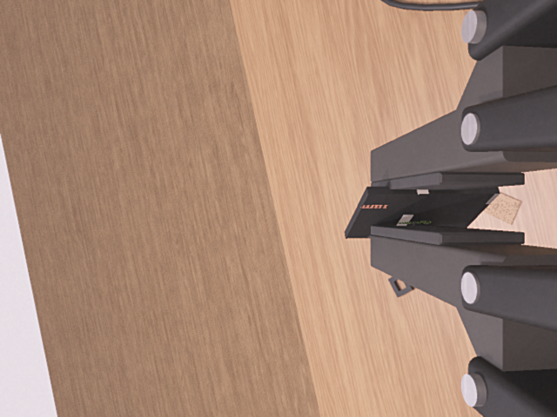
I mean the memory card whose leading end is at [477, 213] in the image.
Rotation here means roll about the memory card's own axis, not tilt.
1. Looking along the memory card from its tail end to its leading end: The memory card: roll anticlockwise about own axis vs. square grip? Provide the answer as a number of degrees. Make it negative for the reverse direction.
28
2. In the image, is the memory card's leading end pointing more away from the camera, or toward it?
Away
